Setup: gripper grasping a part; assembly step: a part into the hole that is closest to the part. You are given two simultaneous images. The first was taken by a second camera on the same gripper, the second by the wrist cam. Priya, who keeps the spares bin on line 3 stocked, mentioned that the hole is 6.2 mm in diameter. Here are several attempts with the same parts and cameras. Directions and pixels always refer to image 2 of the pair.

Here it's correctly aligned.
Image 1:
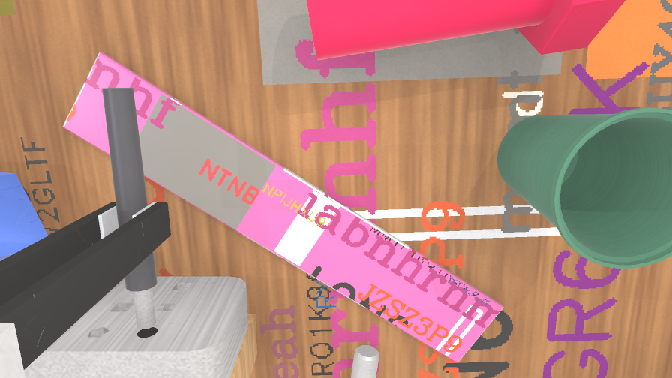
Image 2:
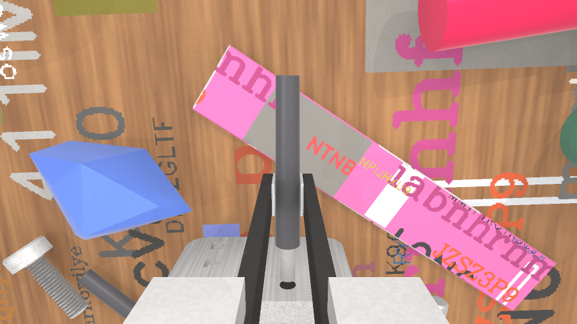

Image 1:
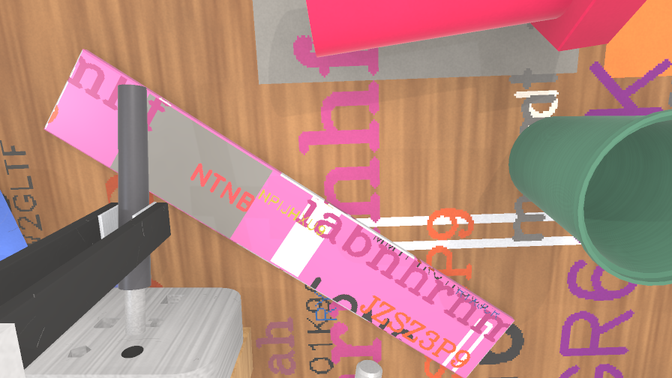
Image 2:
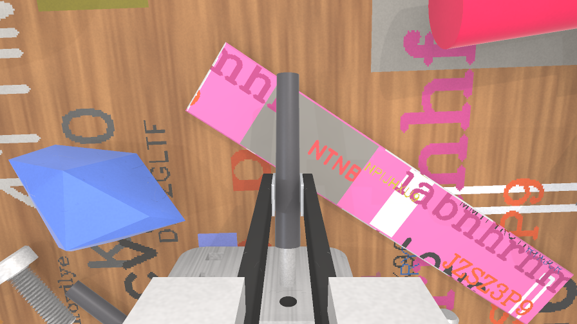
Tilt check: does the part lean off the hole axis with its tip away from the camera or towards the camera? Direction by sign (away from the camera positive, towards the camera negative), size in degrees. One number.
-12

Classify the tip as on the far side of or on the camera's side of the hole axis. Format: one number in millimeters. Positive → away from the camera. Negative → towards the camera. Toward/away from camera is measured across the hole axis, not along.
3.6
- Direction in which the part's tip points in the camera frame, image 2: [0.00, 1.00, 0.03]

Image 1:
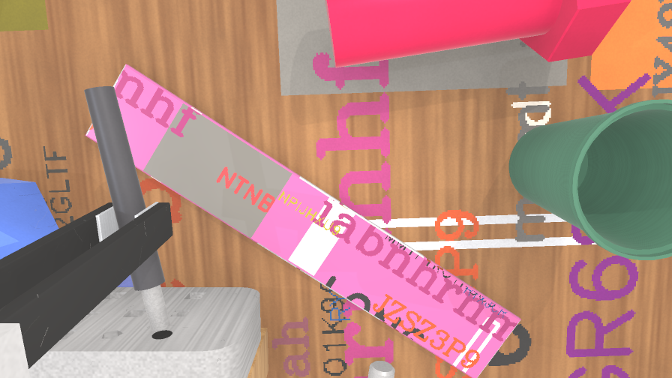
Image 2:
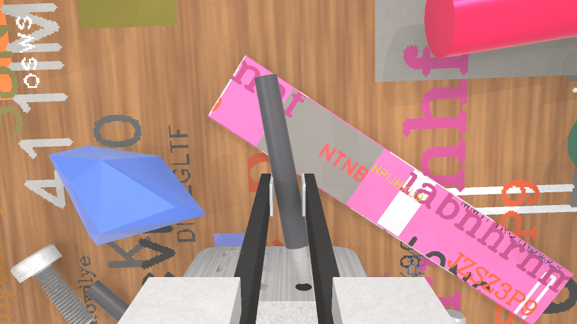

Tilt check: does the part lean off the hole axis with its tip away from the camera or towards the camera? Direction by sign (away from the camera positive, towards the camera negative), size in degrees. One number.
1

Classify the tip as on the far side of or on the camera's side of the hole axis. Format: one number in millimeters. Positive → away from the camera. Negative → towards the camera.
-1.1
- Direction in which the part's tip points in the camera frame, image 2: [0.18, 0.97, 0.14]

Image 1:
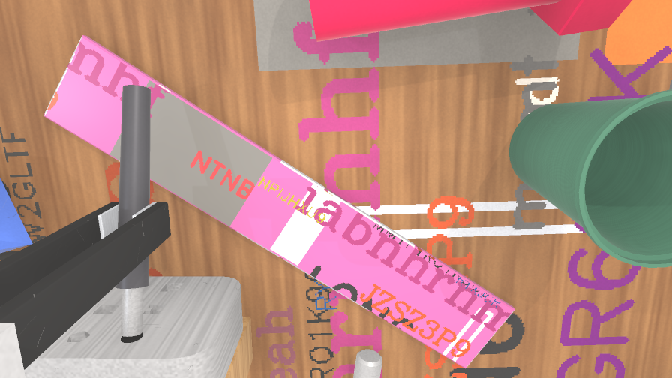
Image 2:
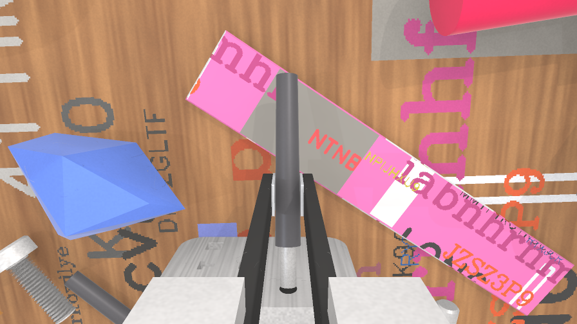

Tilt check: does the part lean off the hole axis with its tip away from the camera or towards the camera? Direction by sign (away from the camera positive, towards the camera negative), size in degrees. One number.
-17

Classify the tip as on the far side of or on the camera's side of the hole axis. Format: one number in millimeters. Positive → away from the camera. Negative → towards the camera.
0.0
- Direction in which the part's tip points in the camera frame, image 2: [0.01, 1.00, -0.06]
